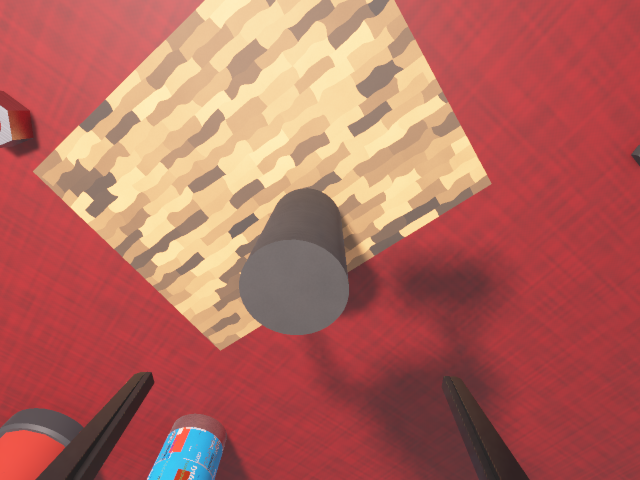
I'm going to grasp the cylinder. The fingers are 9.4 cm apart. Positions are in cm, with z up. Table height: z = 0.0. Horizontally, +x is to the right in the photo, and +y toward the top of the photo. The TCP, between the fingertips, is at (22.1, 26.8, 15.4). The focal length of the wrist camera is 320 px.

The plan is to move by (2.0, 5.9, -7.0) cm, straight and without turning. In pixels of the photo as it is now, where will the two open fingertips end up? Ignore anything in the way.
(247, 160) and (454, 159)

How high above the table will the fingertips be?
8.4 cm

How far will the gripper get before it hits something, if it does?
All the way

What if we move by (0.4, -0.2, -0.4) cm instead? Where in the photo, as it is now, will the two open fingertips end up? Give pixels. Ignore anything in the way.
(173, 372) and (450, 376)

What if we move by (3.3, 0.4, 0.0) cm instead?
(251, 369) and (547, 374)

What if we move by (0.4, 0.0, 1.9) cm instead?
(131, 431) and (479, 438)

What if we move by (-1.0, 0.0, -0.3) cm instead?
(127, 369) and (408, 373)

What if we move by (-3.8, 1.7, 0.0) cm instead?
(24, 333) and (325, 337)

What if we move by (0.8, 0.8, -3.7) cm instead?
(212, 294) and (435, 296)

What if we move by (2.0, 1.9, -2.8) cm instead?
(232, 284) and (477, 286)
